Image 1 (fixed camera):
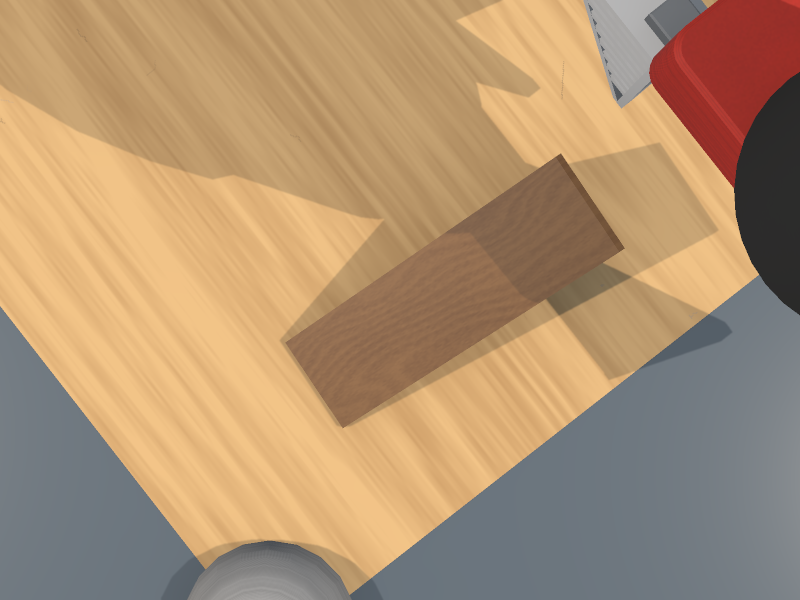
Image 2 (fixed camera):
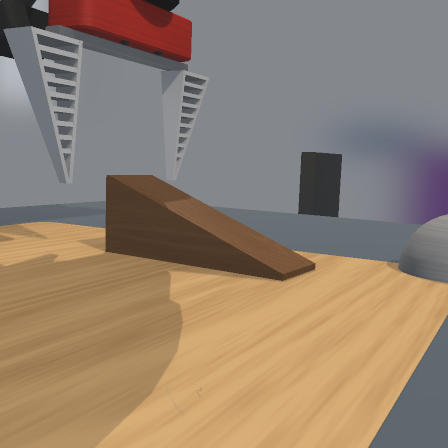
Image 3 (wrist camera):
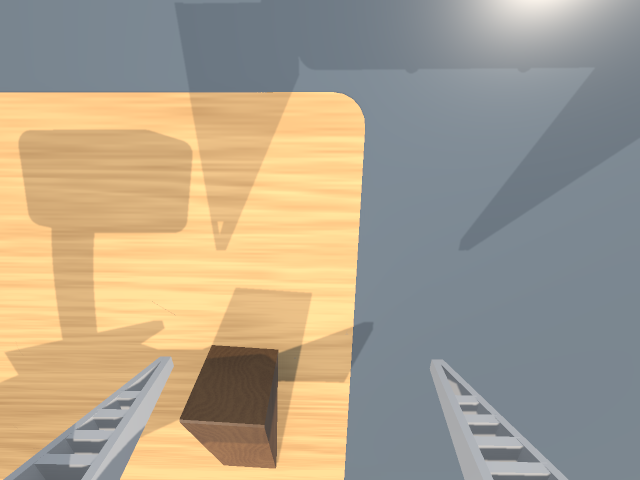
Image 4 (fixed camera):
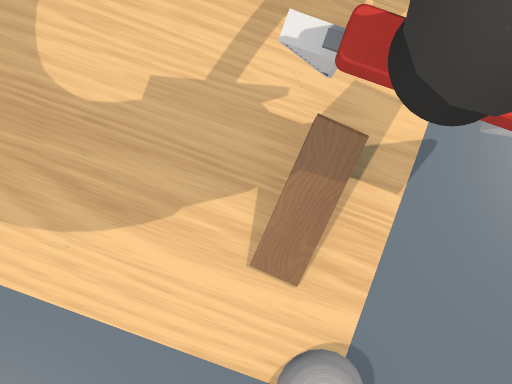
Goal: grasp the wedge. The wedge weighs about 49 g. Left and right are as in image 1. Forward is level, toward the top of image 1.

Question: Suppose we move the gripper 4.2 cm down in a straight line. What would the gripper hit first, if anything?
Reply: The table
